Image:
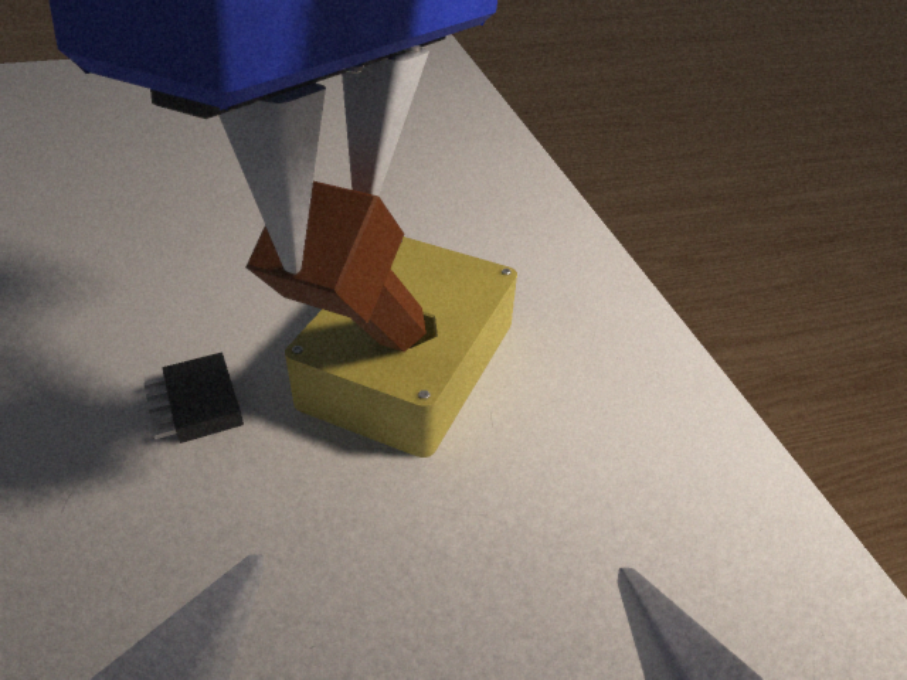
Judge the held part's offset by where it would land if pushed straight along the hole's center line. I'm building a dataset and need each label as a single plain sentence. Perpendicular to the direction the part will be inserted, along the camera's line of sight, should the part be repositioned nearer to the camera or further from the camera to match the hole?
It should be repositioned further from the camera.
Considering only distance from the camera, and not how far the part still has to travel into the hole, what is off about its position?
It is too close to the camera
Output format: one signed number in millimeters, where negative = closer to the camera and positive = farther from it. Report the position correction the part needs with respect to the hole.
6.5
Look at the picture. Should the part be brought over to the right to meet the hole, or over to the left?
right
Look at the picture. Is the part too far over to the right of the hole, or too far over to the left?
left
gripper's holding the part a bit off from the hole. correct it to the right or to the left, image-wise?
to the right
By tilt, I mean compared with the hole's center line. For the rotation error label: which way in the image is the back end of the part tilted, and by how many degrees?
Left, 17°
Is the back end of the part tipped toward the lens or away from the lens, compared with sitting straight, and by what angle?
Toward the lens, 29°
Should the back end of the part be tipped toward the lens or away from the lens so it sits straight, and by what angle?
Away from the lens, 29°
